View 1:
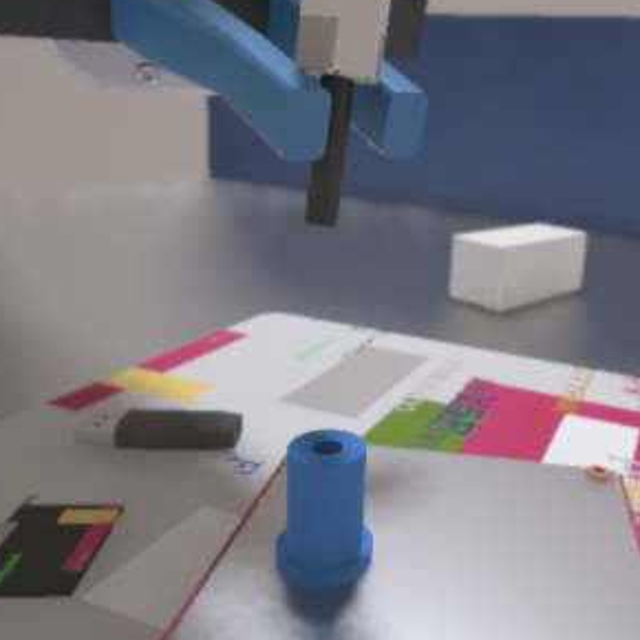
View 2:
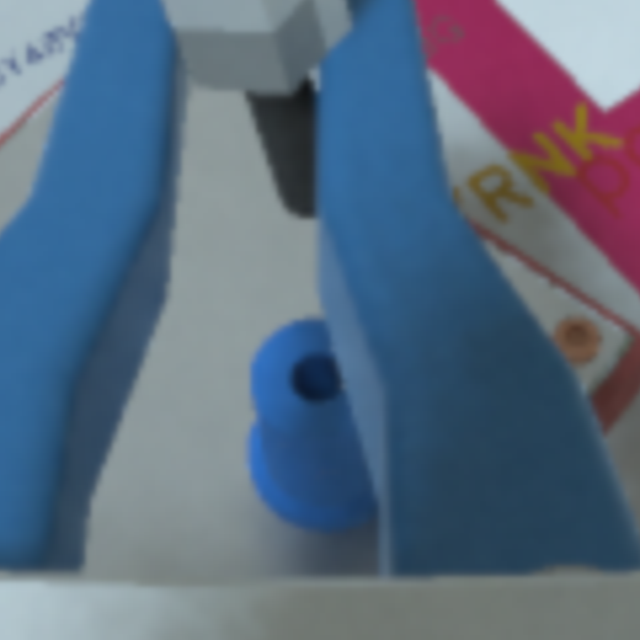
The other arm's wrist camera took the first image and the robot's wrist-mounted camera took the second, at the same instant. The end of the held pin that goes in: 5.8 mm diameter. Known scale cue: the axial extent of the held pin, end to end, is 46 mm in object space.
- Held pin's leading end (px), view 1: [320, 223]
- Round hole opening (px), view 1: [327, 446]
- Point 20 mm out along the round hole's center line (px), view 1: [329, 348]
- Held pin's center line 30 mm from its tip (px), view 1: [341, 48]
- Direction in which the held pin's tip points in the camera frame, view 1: [-0.15, 0.97, 0.18]
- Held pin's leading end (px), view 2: [310, 190]
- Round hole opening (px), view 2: [316, 377]
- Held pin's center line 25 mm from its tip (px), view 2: [260, 28]
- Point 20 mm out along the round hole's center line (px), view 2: [306, 293]
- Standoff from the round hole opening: 4.30 cm
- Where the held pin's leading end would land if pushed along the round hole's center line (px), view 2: [331, 390]
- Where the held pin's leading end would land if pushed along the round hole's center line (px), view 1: [315, 445]
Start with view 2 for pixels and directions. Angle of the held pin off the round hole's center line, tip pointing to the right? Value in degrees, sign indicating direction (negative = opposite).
6
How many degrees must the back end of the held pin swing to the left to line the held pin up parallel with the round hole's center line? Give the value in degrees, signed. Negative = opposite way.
-6
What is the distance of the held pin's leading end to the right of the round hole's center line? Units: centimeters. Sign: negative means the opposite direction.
0.15
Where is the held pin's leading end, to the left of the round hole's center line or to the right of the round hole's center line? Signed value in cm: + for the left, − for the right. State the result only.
-0.15
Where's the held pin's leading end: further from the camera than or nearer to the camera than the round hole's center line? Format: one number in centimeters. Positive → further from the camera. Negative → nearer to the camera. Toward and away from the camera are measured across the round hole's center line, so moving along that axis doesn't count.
-0.18
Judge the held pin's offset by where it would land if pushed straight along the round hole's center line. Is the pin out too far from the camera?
No
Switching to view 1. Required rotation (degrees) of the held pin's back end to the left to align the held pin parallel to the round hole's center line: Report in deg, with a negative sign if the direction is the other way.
5
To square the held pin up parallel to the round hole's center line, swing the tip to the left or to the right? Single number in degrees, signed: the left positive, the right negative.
-5
